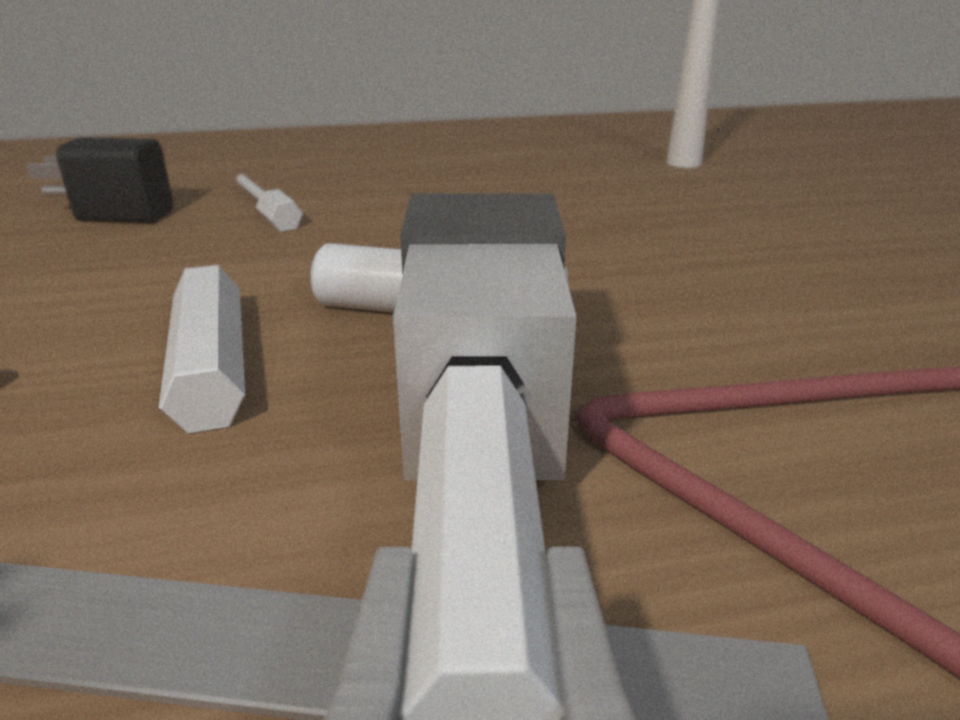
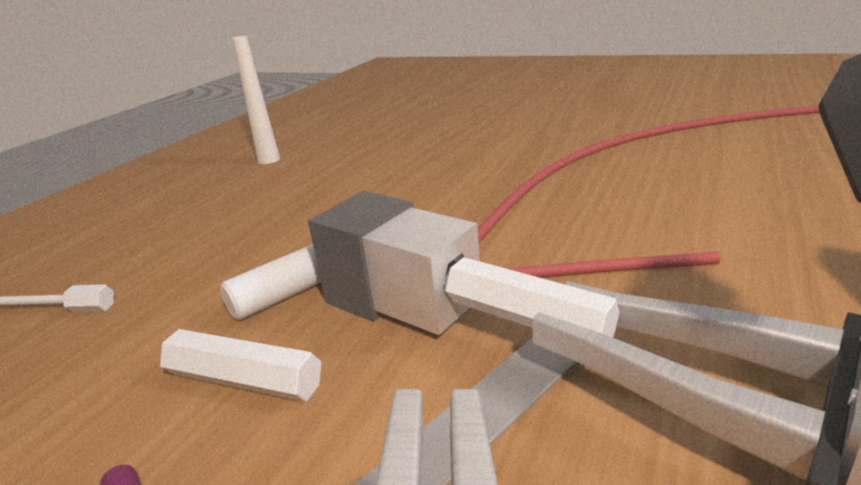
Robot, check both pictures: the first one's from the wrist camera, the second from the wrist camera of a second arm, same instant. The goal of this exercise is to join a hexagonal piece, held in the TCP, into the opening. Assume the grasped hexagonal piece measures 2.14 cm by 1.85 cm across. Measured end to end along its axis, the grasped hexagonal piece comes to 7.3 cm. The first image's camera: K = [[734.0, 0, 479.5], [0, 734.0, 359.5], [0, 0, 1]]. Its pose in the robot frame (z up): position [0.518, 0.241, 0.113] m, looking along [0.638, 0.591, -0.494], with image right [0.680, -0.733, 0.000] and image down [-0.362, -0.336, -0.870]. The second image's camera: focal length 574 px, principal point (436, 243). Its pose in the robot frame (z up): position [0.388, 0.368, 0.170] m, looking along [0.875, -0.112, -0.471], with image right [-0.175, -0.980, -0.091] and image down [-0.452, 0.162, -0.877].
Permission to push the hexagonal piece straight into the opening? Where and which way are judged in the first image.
No. Shift the hexagonal piece 1 mm to the right and 1 mm toward the viewer. Then push it straight in.
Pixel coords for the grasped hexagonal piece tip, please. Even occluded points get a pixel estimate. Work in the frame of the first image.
(474, 402)
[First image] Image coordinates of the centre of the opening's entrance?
(479, 396)
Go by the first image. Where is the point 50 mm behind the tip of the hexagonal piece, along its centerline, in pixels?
(479, 579)
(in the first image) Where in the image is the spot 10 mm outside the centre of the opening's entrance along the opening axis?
(479, 423)
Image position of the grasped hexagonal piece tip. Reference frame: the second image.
(457, 279)
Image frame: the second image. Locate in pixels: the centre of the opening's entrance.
(456, 276)
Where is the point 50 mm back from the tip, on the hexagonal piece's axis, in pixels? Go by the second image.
(556, 308)
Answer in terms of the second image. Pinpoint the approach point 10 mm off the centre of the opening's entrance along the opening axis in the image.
(474, 281)
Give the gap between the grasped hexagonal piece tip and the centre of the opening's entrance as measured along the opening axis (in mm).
1 mm
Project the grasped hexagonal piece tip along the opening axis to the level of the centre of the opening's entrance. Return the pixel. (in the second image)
(455, 278)
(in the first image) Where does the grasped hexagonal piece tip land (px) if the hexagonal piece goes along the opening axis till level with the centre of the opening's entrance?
(474, 399)
